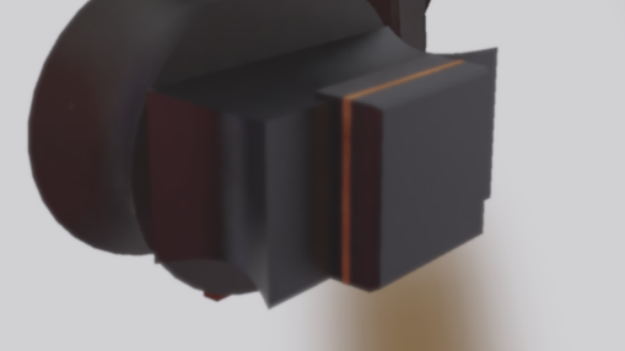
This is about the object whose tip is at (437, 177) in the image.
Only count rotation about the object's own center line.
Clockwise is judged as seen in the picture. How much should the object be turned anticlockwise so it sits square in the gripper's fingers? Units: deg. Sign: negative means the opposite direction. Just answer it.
4

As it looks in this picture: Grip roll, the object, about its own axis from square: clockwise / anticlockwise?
Clockwise
